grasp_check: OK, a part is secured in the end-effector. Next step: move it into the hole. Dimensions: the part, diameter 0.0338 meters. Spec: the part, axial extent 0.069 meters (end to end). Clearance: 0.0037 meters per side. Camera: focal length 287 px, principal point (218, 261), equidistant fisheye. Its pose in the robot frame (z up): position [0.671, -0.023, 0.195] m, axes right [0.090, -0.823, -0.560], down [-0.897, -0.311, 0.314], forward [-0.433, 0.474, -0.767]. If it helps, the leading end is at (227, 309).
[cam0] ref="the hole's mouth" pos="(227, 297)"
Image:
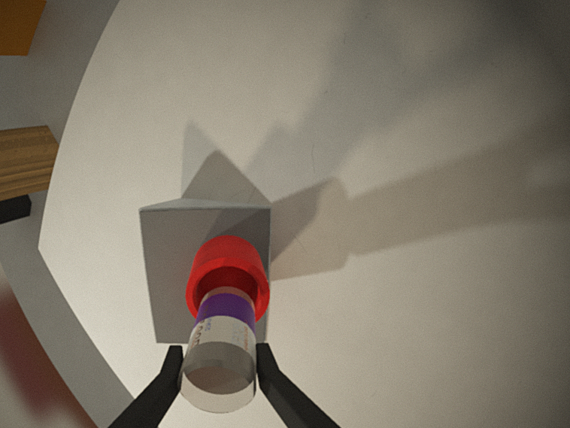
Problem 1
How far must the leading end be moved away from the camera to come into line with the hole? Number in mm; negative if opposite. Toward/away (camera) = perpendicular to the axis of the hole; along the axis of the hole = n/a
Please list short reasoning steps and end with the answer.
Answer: Leading end at (227, 309), hole at (227, 297)
Gap along the axis ≈ 7.2 mm
Pushed straight in, it lands at (227, 303)
Its miss has a component of 6.4 px farther from the camera
Scale that way ≈ 1.37 px/mm
Offset = 6.4 / 1.37 = 4.7 mm
So: -4.7
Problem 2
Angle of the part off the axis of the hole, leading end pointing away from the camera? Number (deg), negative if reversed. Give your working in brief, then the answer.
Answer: If it were straight, the part would be seen about 31° from end-on
It's seen about 31° from end-on
Its back end leans 31 - 31 = 0°
So: 0
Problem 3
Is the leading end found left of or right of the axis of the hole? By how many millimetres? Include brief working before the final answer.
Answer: Leading end at (227, 309), hole at (227, 297)
Gap along the axis ≈ 7.2 mm
Pushed straight in, it lands at (227, 303)
Its miss has a component of 0.5 px left
Scale that way ≈ 1.57 px/mm
Offset = 0.5 / 1.57 = 0.3 mm
So: left, 0.3 mm
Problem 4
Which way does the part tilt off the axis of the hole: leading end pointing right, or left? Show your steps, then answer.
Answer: Leading end at (227, 309)
50 mm back along its center line: (220, 363)
If it were straight, that would be at (227, 363)
The difference has a component of 7.8 px left
At about 2.13 px/mm, that's 7.8 / 2.13 = 3.7 mm
Its back end leans asin(3.7 / 50) = 4° that way, so its leading end points right
So: right
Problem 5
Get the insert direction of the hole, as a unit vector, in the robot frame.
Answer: [-0.07, 0.54, -0.84]
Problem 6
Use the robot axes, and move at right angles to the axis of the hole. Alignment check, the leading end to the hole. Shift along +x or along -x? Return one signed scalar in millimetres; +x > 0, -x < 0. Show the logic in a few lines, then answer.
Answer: Move right ≈ 0.3 mm, along [0.12, -0.83, -0.54]
Move farther from the camera ≈ -4.7 mm, along [-0.99, -0.14, 0.00]
x: 0.3 × 0.12 + -4.7 × -0.99 = 4.7 mm
So: 4.7
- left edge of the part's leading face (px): (203, 308)
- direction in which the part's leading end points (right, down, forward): [0.10, -0.36, 0.93]
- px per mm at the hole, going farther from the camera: 1.4
